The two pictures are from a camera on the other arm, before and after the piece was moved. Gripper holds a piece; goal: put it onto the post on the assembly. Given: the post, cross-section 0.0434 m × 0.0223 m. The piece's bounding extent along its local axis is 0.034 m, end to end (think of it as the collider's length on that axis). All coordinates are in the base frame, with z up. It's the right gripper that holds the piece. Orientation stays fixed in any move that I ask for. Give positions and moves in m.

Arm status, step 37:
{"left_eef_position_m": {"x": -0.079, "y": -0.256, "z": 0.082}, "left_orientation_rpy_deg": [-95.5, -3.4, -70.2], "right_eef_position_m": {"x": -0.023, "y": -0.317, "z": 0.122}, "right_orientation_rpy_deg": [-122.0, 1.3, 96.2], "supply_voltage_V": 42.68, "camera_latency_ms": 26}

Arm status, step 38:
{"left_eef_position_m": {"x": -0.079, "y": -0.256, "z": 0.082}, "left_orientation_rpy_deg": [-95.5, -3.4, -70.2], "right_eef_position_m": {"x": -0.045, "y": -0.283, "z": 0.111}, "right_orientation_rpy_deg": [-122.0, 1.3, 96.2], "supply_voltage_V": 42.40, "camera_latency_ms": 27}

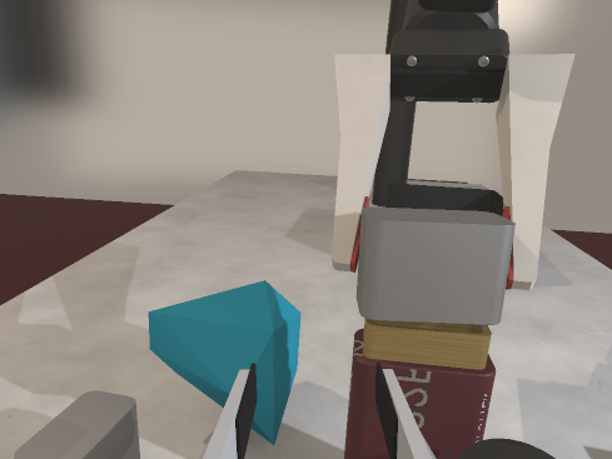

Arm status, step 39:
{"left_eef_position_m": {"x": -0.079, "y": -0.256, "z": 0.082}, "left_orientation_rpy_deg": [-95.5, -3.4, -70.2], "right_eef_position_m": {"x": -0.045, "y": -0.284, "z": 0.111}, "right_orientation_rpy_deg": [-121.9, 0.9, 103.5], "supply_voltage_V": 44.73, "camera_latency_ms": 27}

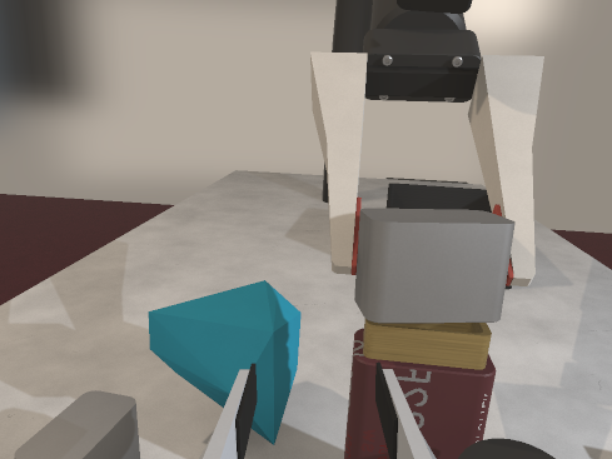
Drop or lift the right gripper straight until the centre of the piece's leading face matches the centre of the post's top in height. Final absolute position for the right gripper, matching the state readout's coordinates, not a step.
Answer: {"x": -0.045, "y": -0.284, "z": 0.106}
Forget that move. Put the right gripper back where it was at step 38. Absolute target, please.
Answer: {"x": -0.045, "y": -0.283, "z": 0.111}
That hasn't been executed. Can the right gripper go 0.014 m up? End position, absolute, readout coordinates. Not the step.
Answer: {"x": -0.045, "y": -0.284, "z": 0.125}
